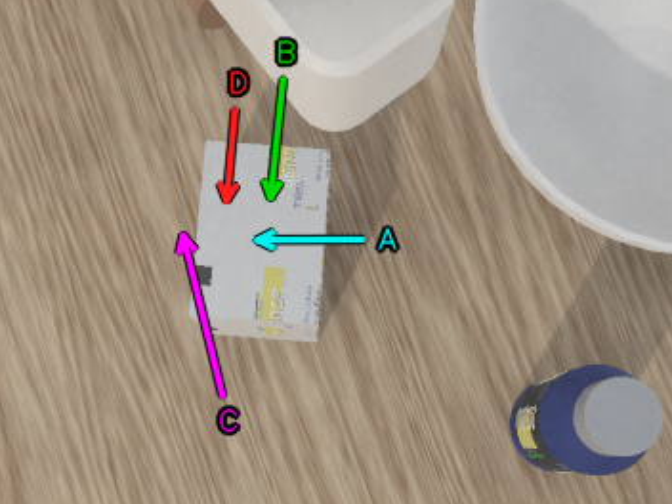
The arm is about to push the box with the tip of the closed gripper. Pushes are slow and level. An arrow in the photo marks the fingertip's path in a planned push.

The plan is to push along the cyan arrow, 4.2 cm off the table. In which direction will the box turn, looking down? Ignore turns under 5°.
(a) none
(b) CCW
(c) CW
a

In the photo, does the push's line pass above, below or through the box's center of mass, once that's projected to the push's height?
Through it

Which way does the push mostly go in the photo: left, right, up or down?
left

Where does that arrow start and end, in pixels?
From (362, 239) to (257, 240)
